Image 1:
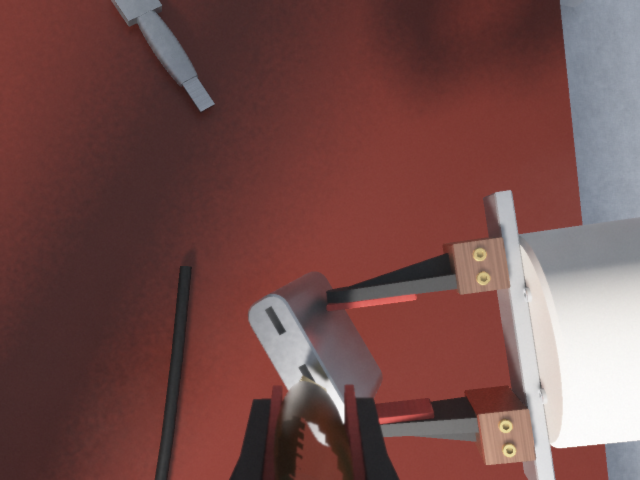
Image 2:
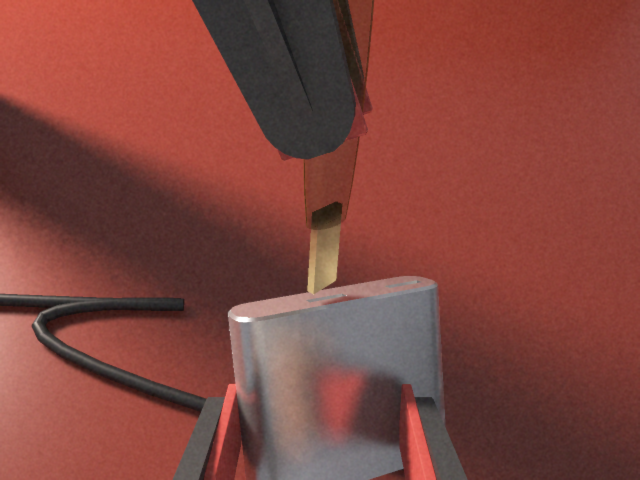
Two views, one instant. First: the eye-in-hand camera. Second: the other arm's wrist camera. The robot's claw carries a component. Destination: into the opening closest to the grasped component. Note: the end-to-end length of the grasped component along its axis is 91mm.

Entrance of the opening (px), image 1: (309, 378)
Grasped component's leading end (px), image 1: (313, 384)
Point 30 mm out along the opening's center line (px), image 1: (274, 417)
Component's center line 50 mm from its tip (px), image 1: (313, 426)
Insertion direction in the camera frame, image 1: [0.29, -0.11, 0.95]
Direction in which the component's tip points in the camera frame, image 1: [-0.01, 0.08, 1.00]
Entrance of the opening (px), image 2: (326, 297)
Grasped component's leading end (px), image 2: (322, 286)
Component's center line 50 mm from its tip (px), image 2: (337, 66)
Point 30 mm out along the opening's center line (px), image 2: (316, 172)
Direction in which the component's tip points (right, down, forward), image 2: [-0.06, 0.89, 0.46]
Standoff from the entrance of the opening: 3.5 mm
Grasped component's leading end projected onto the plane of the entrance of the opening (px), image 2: (323, 300)
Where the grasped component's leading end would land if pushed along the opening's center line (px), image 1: (316, 380)
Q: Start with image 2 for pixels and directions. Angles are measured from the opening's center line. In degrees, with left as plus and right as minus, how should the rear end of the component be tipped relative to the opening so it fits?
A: +8°
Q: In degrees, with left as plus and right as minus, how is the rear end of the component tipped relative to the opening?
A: -8°
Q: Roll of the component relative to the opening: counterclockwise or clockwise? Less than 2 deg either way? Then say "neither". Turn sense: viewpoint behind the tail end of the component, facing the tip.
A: Counterclockwise
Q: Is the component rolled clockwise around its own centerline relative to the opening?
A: No
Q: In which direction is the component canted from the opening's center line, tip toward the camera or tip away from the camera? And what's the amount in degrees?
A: Away, 19 deg
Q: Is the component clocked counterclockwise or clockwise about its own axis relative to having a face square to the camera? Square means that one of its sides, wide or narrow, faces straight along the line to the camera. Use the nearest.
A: Clockwise
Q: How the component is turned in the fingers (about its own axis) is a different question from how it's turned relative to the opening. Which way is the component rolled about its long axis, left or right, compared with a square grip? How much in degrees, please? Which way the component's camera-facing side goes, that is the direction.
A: Left, 30 deg
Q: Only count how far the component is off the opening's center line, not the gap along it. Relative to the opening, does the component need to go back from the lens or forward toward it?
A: Back from the lens, 2.4 mm.
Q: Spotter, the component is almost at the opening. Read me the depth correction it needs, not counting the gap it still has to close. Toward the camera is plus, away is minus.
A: -2.4 mm
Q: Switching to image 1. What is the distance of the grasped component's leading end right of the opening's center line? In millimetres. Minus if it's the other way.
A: 2.5
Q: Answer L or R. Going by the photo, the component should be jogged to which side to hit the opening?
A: L
